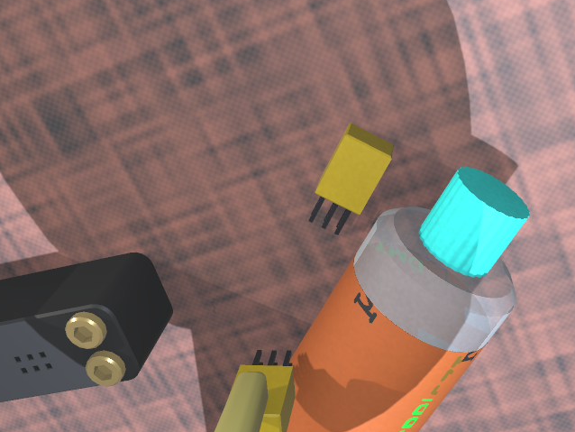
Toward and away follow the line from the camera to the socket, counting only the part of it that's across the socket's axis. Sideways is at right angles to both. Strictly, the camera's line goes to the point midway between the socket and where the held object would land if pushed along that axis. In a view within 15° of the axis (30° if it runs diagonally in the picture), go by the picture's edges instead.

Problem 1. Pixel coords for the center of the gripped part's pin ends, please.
(274, 358)
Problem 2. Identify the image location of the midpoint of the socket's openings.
(32, 363)
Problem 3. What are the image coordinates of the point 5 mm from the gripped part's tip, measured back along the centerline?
(269, 376)
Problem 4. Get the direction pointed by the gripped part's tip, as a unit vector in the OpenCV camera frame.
[0.07, -0.42, 0.90]
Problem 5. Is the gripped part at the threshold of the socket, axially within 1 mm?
Yes
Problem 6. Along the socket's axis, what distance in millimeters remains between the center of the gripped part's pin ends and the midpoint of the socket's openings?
0.3 mm
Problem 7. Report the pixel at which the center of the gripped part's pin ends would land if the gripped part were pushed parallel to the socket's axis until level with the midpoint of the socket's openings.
(275, 357)
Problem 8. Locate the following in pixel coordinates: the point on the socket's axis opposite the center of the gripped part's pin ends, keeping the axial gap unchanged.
(32, 363)
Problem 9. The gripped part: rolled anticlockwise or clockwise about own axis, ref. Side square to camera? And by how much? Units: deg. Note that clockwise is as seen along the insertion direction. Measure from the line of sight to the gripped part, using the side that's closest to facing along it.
18° anticlockwise
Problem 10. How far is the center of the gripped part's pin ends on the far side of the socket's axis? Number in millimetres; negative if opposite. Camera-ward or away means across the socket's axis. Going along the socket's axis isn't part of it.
-26.3
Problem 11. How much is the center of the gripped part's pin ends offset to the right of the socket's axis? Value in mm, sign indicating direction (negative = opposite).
35.9
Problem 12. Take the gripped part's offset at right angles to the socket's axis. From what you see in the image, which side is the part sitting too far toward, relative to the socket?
The right
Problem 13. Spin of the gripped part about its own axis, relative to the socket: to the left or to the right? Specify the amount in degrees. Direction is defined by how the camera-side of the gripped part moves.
14° right
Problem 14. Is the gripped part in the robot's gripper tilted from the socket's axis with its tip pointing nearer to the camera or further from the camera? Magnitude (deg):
2° further
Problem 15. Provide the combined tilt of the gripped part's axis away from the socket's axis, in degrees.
2
